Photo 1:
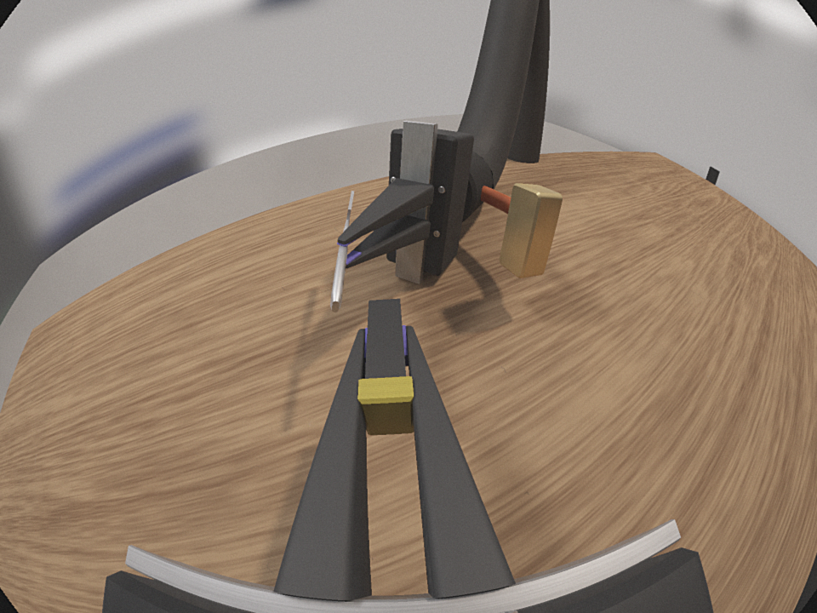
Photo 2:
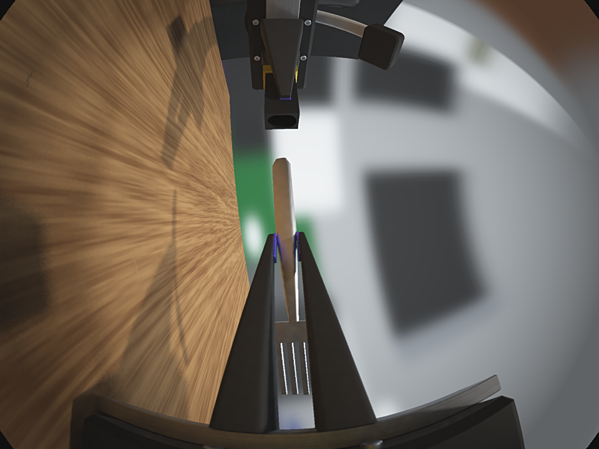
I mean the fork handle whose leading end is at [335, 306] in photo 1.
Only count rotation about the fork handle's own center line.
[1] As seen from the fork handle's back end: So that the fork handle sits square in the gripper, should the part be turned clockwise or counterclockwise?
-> clockwise

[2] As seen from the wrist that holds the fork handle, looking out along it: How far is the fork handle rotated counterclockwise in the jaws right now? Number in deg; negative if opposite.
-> 10

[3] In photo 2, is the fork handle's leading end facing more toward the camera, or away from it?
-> away

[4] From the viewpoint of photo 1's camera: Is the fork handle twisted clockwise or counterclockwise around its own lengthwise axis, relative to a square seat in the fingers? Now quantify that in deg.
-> clockwise, 10°
